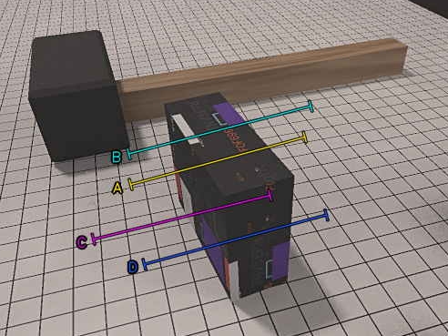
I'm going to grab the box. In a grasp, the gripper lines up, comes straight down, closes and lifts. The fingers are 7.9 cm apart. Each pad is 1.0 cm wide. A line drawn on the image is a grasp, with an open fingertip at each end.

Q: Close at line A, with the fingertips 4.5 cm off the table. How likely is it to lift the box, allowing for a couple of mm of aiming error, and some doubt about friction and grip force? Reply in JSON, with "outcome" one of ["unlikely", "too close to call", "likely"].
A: {"outcome": "likely"}
